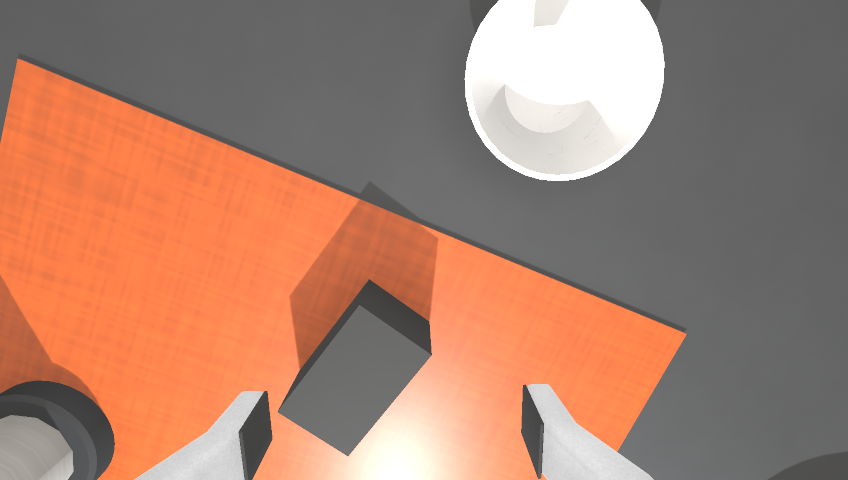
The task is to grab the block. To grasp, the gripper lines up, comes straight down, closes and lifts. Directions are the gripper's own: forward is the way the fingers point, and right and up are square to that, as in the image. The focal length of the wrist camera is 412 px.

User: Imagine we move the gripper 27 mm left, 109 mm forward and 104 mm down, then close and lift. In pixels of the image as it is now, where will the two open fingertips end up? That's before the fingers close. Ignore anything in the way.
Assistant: (301, 450) and (439, 447)

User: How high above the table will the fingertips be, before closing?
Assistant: 19 mm

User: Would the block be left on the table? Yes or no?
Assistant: Yes

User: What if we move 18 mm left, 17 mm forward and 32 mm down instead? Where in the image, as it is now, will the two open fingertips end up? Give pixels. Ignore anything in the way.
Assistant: (249, 455) and (467, 449)

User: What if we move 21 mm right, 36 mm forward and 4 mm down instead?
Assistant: (343, 373) and (548, 368)

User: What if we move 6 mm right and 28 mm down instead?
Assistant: (291, 477) and (534, 471)

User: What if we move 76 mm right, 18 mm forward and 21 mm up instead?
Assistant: (466, 339) and (695, 333)

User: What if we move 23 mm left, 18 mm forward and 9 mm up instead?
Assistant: (227, 370) and (456, 365)

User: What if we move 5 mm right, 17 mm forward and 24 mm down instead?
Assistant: (300, 438) and (520, 433)

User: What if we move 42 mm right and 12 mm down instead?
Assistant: (381, 439) and (627, 433)
